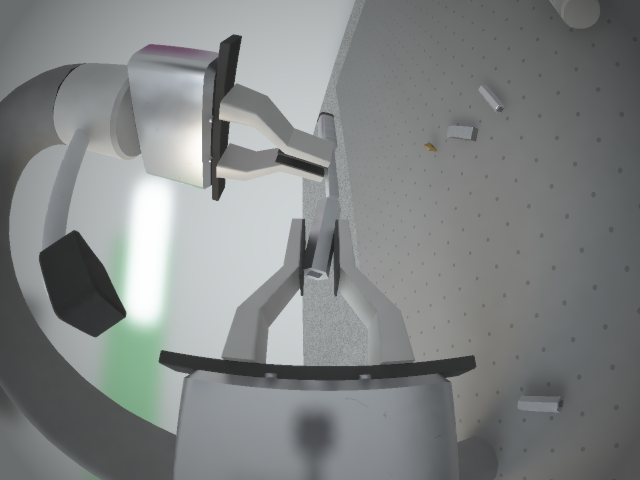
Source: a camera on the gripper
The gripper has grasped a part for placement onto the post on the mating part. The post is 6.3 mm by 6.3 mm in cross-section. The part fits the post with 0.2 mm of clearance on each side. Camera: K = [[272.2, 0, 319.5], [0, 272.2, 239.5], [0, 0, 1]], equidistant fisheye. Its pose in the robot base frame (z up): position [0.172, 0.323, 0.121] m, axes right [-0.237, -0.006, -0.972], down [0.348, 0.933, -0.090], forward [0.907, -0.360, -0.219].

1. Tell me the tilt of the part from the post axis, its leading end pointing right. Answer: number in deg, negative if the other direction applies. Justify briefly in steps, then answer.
Leading end at (329, 204)
30 mm back along its center line: (320, 249)
If it were straight, that would be at (332, 250)
The difference has a component of 12.5 px left
At about 1.9 px/mm, that's 12.5 / 1.9 = 6.6 mm
Its back end leans asin(6.6 / 30) = 13° that way, so its leading end points right
So: 13
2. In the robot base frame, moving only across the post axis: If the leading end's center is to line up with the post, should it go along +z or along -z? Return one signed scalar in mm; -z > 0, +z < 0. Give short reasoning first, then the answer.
Move right ≈ 2.1 mm, along [-0.31, -0.06, -0.95]
Move farther from the camera ≈ 1.0 mm, along [0.94, 0.16, -0.31]
z: 2.1 × -0.95 + 1.0 × -0.31 = -2.3 mm
So: 2.3
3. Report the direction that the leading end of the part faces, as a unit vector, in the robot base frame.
[0.12, -0.97, -0.21]
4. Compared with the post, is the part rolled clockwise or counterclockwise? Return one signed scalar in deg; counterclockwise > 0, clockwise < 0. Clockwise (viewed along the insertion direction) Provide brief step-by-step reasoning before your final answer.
Across its leading end, its midline runs from (318, 200) to (340, 208)
Matched to the post, that would run from (318, 201) to (340, 208)
So it's rolled about 1° clockwise
So: -1
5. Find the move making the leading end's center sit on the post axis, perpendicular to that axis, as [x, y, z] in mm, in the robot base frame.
[0.3, 0.0, -2.3]
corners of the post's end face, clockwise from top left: (330, 196), (338, 198), (335, 203), (327, 202)
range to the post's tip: 16.3 cm
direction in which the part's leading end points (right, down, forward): [0.18, -0.84, 0.51]
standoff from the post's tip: 4.1 mm
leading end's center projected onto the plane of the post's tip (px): (329, 199)
